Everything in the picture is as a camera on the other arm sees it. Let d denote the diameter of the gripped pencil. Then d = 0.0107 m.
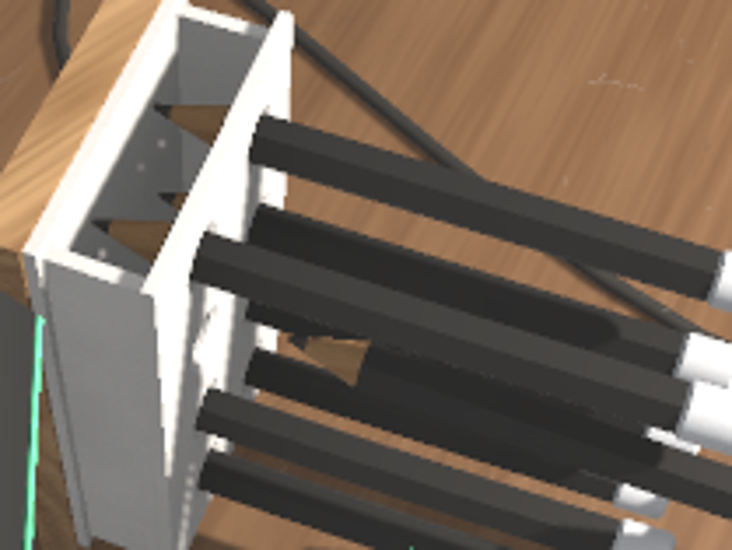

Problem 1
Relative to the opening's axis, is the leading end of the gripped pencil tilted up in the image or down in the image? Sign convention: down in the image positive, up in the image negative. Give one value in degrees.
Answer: -2
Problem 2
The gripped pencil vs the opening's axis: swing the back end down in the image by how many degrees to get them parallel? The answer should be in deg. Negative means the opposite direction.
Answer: -2
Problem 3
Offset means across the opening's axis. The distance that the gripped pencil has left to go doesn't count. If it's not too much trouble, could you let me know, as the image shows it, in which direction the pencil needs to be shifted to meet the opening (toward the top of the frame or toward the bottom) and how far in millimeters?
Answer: Toward the bottom of the frame, 5.2 mm
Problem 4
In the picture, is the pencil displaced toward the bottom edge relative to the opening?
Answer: No
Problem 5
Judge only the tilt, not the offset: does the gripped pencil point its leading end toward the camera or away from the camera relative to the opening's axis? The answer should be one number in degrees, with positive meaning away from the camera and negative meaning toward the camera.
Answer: 1
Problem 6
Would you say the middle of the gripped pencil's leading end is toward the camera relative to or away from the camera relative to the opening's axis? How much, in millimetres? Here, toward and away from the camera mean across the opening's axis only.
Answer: Can't tell exactly from this view: probably between 18.0 mm toward and 4.0 mm toward. A closer look or another angle would help.
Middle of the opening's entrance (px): (204, 339)
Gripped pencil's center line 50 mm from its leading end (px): (543, 428)
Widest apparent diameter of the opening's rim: 59 px
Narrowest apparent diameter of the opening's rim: 12 px
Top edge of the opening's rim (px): (213, 311)
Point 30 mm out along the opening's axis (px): (351, 387)
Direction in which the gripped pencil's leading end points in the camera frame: [-0.91, -0.31, 0.28]
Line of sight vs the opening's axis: 79°
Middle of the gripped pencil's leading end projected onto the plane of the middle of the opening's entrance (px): (204, 310)
